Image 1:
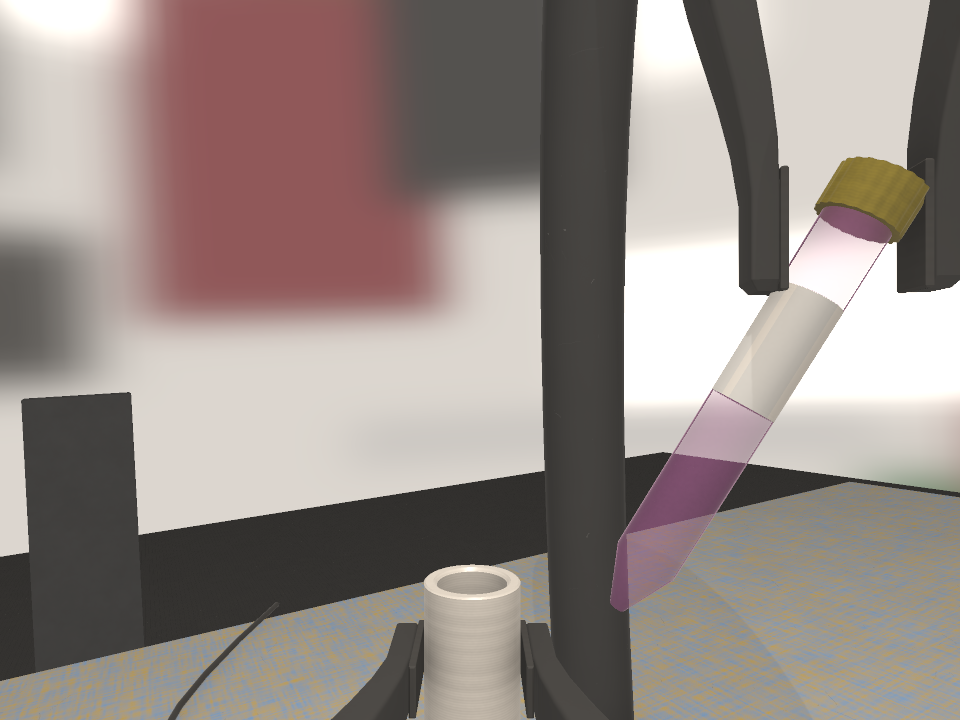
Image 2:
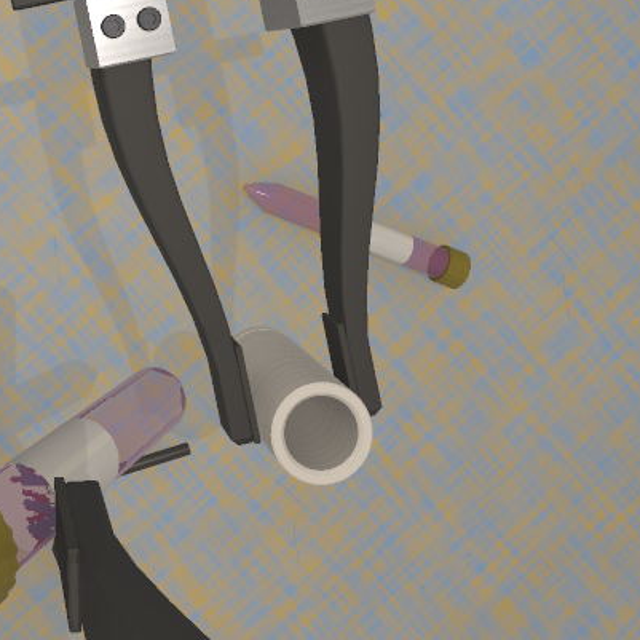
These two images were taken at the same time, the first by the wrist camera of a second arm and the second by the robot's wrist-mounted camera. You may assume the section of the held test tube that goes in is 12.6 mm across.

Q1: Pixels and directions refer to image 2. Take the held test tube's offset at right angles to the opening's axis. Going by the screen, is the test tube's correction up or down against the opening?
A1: The correction is down on the screen.
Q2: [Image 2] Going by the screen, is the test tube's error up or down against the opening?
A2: The error is up on the screen.
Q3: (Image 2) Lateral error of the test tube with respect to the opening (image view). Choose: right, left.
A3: Left
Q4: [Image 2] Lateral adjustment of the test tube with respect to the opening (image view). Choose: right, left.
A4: Right
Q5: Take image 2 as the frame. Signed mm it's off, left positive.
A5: 33 mm
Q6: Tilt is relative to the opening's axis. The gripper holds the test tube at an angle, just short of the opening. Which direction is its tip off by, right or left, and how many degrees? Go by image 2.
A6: Right, 30 degrees
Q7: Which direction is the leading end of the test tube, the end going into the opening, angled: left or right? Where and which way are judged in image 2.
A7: right
